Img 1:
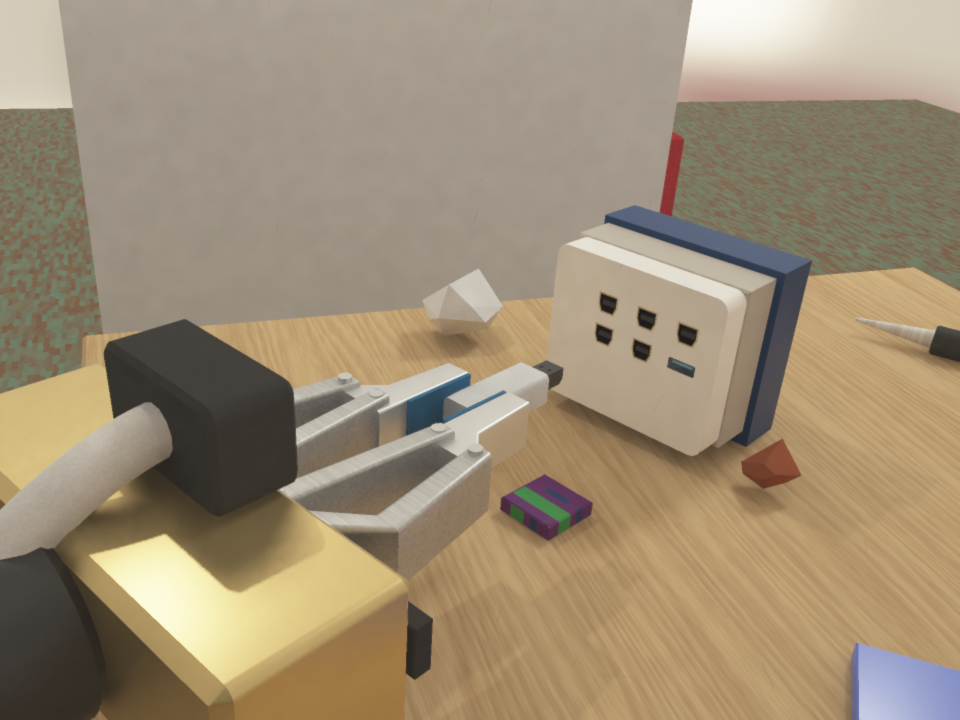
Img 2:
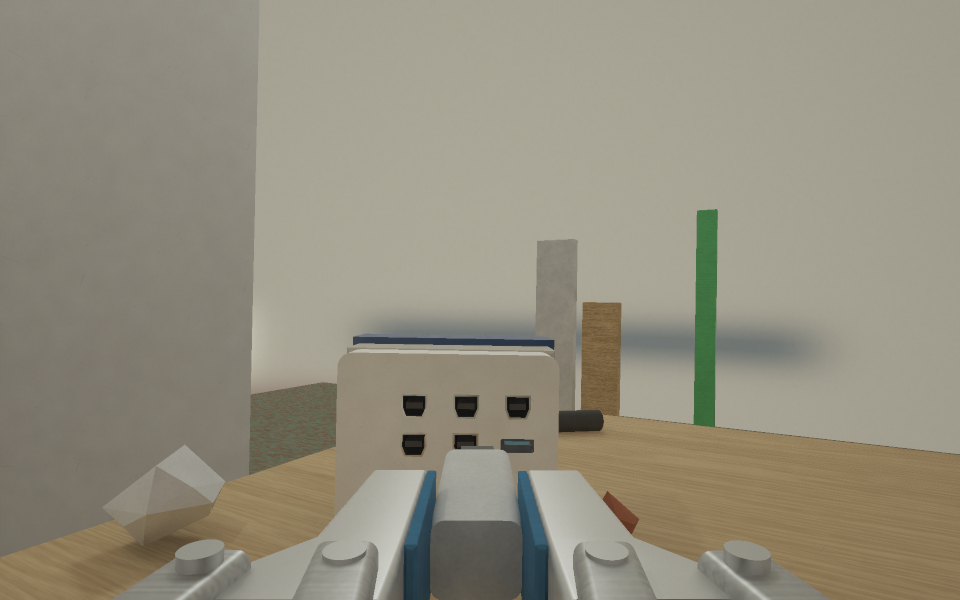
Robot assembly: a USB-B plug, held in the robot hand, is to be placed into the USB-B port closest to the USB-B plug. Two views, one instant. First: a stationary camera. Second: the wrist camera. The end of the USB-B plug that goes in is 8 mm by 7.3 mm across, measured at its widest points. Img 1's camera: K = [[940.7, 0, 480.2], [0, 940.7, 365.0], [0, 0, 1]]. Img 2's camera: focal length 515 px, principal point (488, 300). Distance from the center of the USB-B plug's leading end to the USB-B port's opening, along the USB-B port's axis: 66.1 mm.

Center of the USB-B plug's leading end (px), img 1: (554, 372)
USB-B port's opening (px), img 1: (646, 319)
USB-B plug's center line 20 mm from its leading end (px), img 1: (518, 390)
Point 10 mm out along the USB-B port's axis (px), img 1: (632, 326)
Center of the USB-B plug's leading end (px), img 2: (477, 460)
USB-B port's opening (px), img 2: (466, 406)
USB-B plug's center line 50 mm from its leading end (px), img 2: (476, 559)
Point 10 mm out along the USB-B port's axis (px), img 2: (465, 412)
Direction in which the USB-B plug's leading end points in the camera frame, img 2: [-0.02, 0.01, 1.00]
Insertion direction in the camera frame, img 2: [-0.02, 0.01, 1.00]
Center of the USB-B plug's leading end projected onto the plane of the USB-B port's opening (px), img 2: (477, 407)
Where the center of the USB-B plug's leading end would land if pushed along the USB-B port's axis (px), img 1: (655, 323)
